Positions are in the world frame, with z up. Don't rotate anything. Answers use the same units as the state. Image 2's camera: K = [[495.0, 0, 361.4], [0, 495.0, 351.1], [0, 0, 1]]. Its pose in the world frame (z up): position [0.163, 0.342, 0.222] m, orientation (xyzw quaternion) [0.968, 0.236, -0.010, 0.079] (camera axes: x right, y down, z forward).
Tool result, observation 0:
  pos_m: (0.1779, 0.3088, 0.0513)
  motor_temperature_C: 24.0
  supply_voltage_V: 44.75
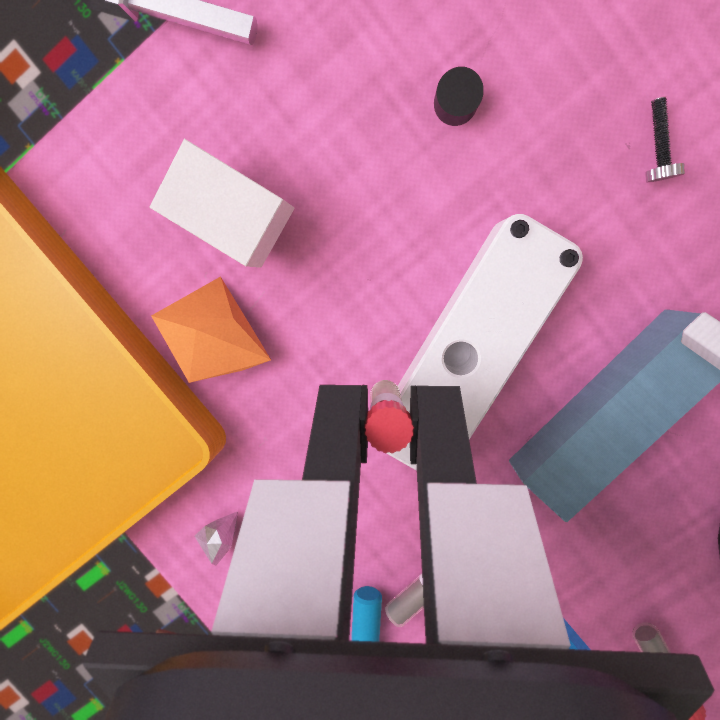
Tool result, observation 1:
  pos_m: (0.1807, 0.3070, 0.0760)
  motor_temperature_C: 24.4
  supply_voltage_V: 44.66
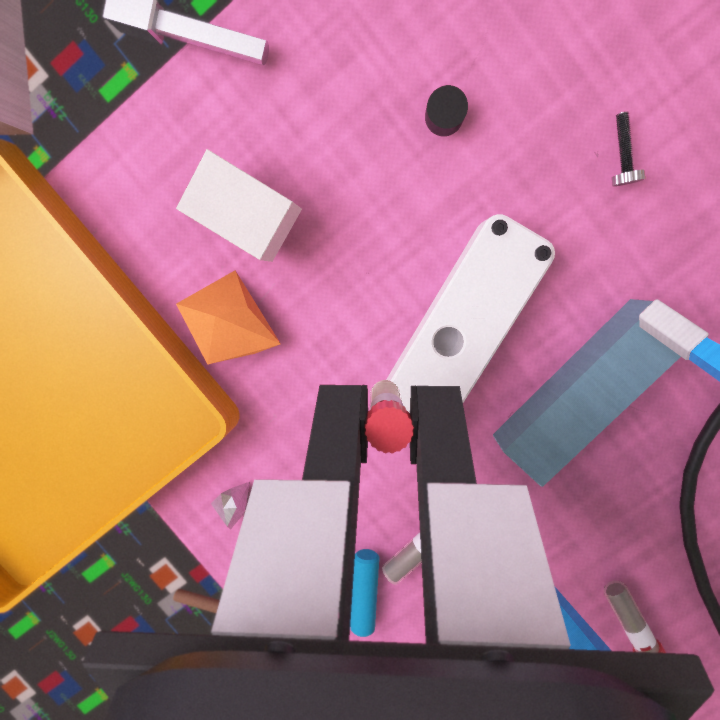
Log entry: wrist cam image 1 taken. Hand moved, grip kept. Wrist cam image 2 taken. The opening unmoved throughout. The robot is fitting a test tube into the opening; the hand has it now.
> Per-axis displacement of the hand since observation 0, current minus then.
(0.0028, -0.0018, 0.0247)
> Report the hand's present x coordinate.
0.1807
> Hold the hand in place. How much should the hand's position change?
(0.0000, 0.0000, 0.0000)
